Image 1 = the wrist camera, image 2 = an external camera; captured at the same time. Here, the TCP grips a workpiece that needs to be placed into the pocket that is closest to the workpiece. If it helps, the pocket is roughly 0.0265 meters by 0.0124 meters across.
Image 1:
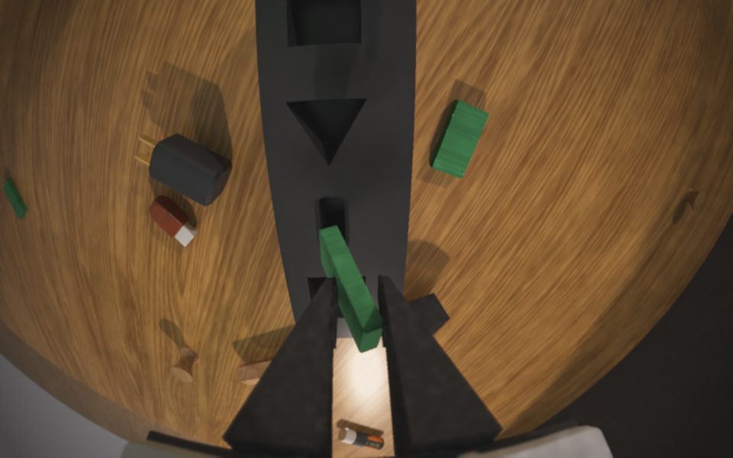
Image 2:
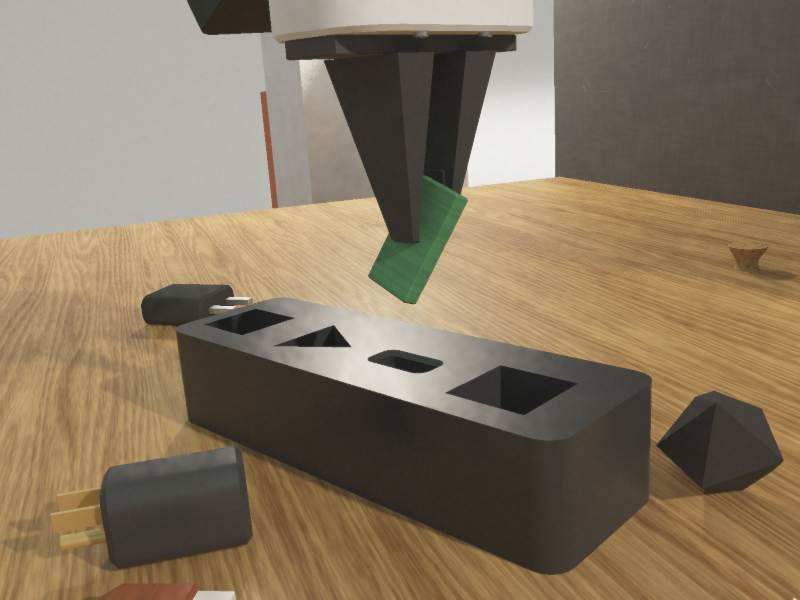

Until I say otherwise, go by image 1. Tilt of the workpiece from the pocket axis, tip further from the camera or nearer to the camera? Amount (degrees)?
17° nearer

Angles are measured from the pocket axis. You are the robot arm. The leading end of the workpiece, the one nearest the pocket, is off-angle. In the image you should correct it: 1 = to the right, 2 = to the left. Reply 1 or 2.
1

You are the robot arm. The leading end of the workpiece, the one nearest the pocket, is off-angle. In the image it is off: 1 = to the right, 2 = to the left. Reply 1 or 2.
2

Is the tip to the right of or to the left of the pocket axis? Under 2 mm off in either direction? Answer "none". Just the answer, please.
none

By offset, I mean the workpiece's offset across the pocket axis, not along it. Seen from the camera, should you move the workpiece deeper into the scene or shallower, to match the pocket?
Deeper

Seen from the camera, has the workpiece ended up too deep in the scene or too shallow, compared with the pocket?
Too shallow

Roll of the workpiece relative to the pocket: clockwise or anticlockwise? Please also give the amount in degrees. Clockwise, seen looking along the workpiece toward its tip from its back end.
0°
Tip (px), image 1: (328, 244)
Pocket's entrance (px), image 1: (332, 223)
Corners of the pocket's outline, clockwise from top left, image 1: (317, 199), (343, 198), (345, 246), (321, 246)
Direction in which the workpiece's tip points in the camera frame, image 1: [-0.39, -0.72, 0.57]
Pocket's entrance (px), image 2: (404, 361)
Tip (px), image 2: (390, 291)
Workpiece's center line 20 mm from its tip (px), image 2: (414, 244)
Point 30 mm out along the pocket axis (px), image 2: (400, 285)
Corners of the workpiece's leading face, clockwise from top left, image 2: (368, 277), (378, 280), (413, 304), (403, 302)
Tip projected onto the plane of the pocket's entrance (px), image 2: (395, 358)
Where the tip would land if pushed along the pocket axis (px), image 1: (332, 214)

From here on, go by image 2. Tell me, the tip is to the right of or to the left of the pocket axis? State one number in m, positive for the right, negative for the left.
-0.004

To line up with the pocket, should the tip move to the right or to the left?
Right
